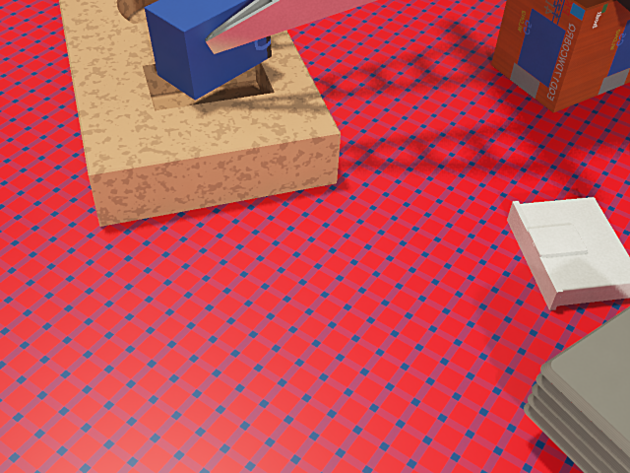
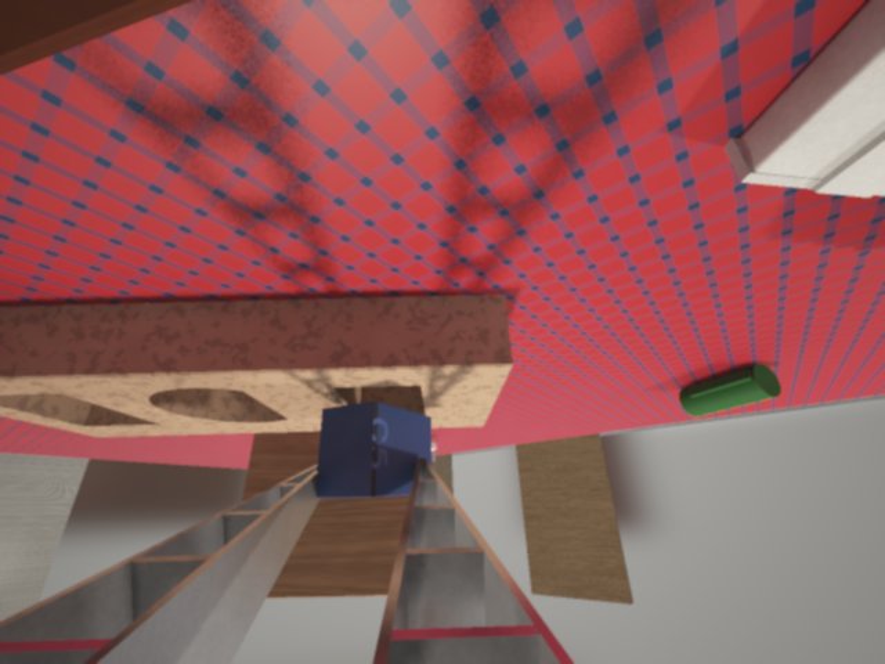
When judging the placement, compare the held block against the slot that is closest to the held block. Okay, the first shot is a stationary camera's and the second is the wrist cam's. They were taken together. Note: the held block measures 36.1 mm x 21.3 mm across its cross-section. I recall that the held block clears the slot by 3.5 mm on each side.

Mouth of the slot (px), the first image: [207, 78]
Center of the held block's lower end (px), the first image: [215, 66]
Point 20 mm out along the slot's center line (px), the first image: [204, 30]
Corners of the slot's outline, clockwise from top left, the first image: [142, 65], [255, 50], [274, 92], [154, 110]
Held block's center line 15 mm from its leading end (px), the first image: [210, 30]
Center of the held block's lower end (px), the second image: [380, 412]
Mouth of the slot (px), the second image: [385, 403]
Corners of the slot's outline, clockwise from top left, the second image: [333, 387], [420, 385], [425, 416], [359, 418]
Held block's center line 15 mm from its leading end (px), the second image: [379, 456]
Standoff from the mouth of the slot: 4.1 mm
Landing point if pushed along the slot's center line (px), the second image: [381, 401]
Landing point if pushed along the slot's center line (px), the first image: [215, 75]
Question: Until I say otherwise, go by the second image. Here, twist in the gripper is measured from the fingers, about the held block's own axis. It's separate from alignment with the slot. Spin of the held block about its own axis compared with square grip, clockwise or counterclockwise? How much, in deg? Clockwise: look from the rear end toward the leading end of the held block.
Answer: 28° counterclockwise
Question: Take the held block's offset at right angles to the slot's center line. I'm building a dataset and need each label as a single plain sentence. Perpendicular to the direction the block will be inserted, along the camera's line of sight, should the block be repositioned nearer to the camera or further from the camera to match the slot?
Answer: It should be repositioned further from the camera.
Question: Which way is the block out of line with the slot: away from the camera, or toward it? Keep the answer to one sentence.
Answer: It is out of line toward the camera.
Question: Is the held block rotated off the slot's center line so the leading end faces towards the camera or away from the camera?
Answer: Towards
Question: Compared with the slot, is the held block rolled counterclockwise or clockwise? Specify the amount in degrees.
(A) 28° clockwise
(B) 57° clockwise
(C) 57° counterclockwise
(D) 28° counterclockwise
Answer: D
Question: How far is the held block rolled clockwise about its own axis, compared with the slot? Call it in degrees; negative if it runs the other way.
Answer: -28
